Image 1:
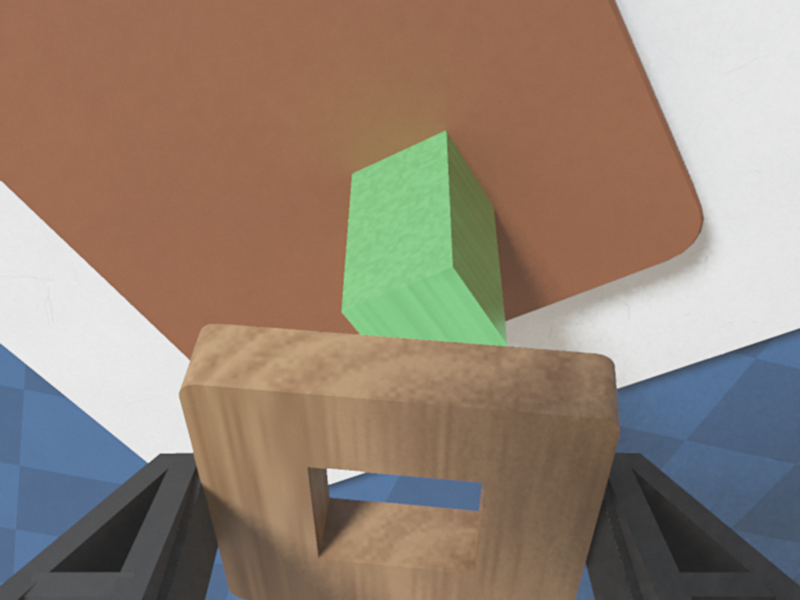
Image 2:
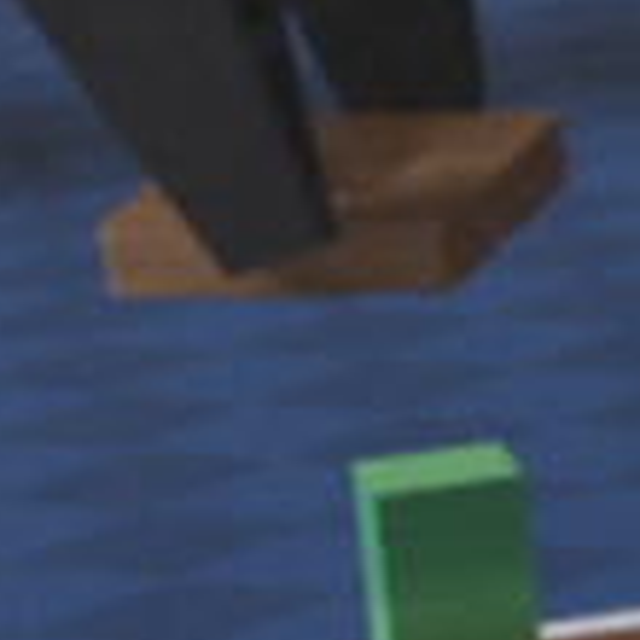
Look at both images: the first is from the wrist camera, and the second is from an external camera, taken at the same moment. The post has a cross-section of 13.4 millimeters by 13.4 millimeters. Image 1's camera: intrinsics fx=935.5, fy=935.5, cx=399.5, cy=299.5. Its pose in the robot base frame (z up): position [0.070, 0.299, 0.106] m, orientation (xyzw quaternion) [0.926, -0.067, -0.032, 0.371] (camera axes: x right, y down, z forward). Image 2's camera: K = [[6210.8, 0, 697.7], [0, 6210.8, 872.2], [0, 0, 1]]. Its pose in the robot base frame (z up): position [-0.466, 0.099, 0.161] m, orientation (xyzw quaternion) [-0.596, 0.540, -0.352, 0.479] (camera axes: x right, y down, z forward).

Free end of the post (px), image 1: (426, 329)
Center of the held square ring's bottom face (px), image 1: (404, 460)
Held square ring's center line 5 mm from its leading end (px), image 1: (398, 508)
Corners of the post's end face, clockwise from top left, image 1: (341, 311), (452, 266), (507, 345), (402, 384)
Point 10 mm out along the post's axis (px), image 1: (427, 399)
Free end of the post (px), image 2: (436, 468)
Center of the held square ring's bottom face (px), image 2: (343, 238)
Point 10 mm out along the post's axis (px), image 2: (424, 359)
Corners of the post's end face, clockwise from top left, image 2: (352, 463), (498, 442), (522, 473), (373, 495)
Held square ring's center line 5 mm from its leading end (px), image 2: (335, 184)
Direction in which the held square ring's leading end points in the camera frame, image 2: [0.11, 0.92, 0.39]
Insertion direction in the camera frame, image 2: [0.10, 0.95, 0.29]
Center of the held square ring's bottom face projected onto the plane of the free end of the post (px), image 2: (371, 476)
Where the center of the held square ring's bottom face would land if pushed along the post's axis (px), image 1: (405, 292)
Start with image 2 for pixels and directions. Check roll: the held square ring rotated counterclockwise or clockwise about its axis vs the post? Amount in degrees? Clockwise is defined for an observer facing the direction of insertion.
29 degrees clockwise
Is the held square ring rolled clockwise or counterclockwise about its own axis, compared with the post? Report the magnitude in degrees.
29 degrees clockwise
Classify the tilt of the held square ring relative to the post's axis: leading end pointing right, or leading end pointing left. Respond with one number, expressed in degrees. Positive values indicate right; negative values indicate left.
1
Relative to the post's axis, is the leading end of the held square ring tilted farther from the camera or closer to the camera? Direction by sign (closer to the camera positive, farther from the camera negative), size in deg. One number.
-6
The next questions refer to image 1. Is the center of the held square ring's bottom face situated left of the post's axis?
Yes
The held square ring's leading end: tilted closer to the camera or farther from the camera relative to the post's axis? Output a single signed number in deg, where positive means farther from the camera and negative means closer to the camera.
-1
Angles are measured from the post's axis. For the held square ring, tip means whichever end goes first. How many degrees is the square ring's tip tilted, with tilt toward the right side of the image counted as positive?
6°
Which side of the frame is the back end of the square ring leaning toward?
Left
